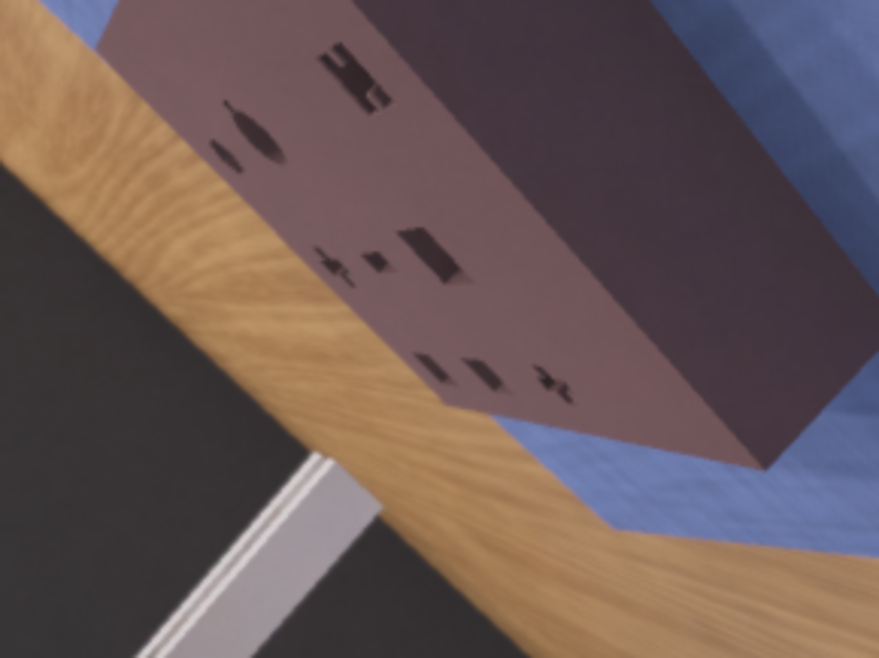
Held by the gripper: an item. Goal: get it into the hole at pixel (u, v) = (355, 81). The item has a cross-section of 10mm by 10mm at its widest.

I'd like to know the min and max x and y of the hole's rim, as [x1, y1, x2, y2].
[319, 45, 392, 114]
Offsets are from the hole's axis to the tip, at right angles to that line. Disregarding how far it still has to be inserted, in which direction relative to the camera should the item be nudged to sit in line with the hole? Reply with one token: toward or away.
away
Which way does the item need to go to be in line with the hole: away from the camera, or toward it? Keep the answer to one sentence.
It needs to go away from the camera.
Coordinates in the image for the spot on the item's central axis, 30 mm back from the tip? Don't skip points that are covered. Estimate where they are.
(213, 633)
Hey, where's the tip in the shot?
(348, 479)
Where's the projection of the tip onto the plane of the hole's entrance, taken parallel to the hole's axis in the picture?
(559, 238)
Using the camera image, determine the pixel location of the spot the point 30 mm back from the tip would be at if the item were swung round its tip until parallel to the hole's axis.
(213, 633)
